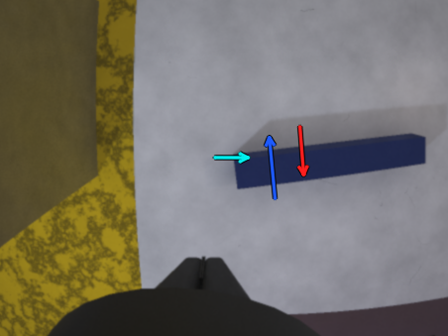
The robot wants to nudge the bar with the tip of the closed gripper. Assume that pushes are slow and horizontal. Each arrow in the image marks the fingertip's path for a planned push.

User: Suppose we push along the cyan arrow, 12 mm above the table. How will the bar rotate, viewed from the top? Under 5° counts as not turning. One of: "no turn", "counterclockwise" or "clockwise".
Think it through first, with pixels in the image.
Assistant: The push goes from [214, 157] to [247, 157].
In the image, it goes mostly right.
The center of mass is at [334, 159].
The push's line passes through the center of mass.
Pushing right, through the center of mass, slides it with almost no turn.
Answer: no turn
